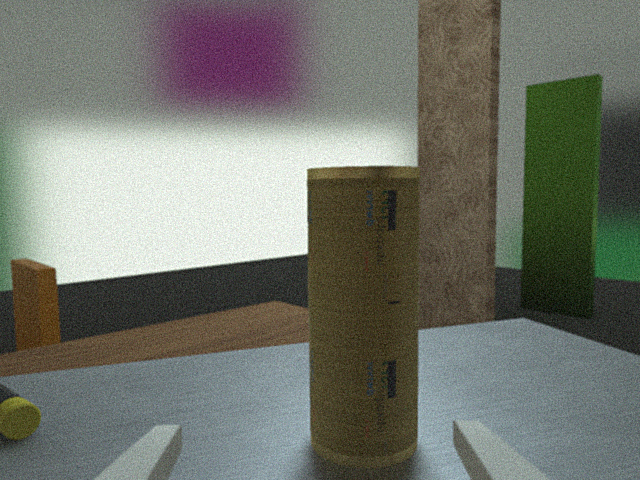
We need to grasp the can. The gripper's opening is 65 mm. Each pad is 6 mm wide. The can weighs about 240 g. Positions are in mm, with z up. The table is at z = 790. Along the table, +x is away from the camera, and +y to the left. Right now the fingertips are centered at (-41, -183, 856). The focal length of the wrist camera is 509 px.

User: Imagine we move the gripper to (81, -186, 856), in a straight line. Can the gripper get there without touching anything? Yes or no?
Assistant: No
